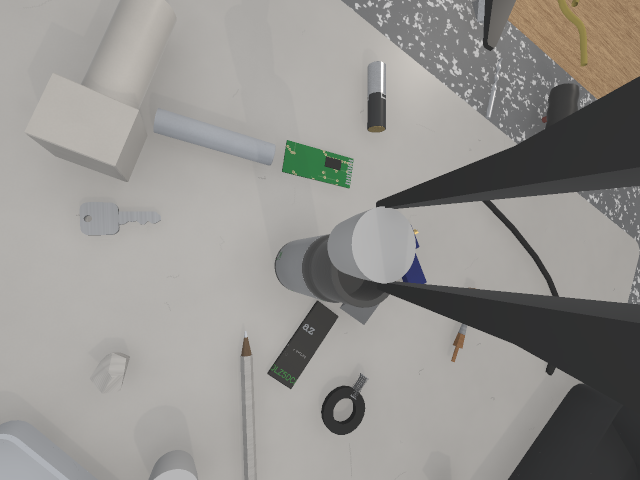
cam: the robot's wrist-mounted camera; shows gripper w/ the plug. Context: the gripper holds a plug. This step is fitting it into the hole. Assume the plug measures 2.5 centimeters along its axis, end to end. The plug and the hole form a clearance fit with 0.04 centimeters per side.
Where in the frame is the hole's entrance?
(366, 269)
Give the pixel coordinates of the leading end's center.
(352, 247)
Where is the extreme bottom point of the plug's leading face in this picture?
(352, 274)
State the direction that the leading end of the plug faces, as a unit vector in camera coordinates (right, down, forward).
[-0.42, 0.04, 0.90]
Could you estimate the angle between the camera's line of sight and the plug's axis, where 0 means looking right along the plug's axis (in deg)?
29.6 degrees
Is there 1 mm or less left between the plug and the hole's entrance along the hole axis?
Yes
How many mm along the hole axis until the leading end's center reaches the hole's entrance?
0.9 mm
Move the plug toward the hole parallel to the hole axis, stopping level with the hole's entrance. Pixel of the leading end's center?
(351, 247)
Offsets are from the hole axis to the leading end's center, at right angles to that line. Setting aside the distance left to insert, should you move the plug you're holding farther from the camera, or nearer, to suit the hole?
Farther
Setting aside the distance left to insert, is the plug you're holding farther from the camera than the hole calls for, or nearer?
Nearer
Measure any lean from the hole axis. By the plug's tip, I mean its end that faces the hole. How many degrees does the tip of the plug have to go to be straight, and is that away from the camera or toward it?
3.4°, away from the camera
